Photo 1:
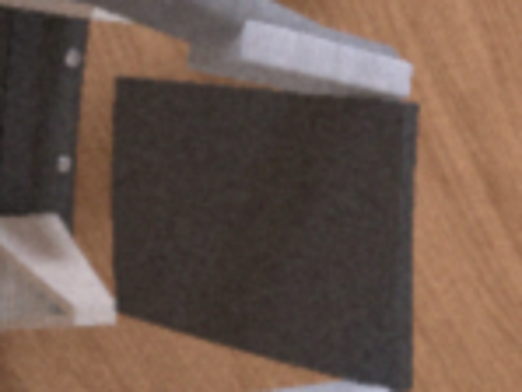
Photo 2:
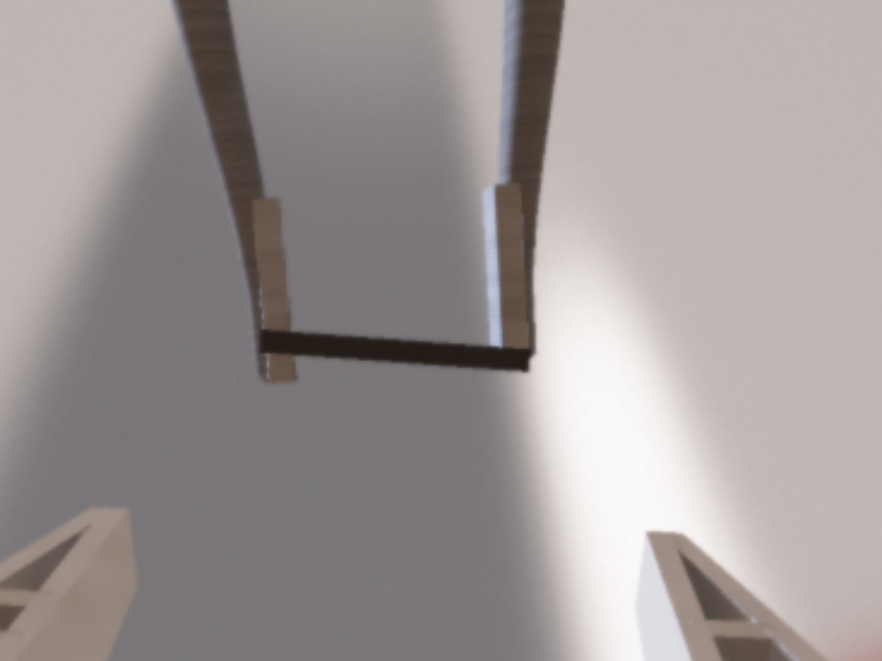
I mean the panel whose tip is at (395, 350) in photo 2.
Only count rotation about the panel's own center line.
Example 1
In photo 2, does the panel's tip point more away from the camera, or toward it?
Toward
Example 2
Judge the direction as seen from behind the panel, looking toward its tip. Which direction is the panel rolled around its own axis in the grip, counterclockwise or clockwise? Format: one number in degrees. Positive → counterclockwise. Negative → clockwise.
8
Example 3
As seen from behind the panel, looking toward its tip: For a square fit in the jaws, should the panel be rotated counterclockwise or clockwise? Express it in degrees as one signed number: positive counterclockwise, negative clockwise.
-8
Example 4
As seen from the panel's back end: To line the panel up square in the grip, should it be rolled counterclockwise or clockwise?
Clockwise
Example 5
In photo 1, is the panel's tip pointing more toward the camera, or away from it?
Away
